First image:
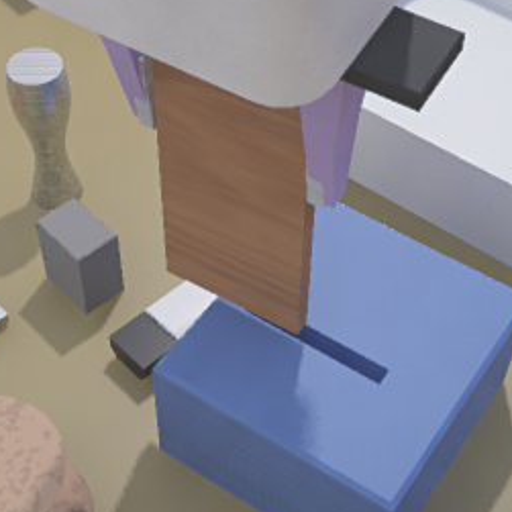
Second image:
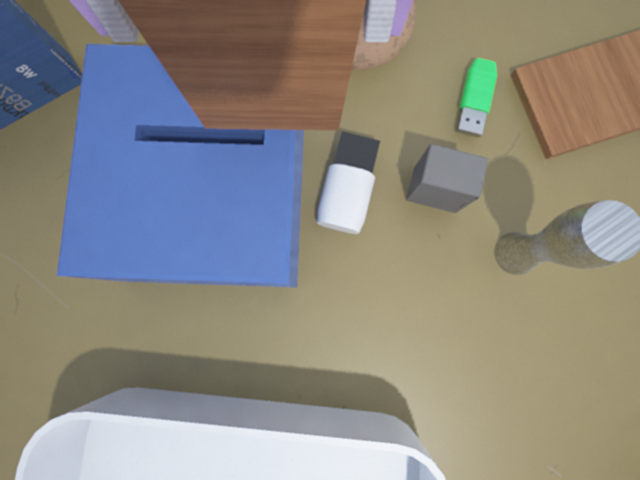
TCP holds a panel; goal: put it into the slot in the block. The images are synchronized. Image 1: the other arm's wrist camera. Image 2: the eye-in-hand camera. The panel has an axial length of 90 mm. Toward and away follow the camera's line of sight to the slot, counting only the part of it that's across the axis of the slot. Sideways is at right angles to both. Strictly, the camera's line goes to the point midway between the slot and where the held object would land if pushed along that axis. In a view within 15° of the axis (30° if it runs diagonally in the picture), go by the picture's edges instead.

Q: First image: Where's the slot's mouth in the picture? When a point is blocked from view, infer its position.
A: [316, 339]
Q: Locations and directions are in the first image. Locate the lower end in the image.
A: [235, 296]
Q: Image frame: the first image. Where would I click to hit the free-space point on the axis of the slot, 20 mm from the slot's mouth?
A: [320, 300]
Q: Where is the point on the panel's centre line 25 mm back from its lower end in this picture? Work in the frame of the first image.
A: [235, 241]
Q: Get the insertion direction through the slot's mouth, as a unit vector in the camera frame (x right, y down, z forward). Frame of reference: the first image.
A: [-0.01, 0.62, 0.78]
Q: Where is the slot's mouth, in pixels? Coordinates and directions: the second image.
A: [199, 134]
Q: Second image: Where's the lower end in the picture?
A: [272, 121]
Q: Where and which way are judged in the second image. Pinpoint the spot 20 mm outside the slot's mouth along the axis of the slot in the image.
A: [181, 110]
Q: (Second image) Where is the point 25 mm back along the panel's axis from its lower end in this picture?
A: [265, 89]
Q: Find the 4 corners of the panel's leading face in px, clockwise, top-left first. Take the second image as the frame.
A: [205, 112], [338, 115], [338, 130], [205, 128]
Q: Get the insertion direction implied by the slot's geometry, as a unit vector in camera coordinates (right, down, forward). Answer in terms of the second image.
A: [0.00, 0.14, 0.99]
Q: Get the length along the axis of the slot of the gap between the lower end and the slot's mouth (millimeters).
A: 5.2
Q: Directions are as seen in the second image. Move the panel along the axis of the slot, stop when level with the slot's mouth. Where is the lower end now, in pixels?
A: [274, 128]
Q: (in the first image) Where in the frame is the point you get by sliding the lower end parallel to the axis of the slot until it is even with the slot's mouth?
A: [235, 306]
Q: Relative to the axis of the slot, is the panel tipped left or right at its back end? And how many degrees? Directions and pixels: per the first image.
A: 1 deg left
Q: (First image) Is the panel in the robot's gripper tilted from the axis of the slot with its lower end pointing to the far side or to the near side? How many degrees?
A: 4 deg to the near side
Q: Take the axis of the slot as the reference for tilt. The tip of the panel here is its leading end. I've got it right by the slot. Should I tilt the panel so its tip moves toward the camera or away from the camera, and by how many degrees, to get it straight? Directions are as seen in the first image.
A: Tip away from the camera, 4°
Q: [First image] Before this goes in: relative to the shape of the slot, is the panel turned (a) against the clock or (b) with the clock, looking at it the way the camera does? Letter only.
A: a
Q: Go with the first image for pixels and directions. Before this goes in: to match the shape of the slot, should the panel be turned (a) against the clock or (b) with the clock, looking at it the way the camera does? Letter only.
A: b
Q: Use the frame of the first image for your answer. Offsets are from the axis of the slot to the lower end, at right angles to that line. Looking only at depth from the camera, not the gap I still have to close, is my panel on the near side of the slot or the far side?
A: It's on the far side.
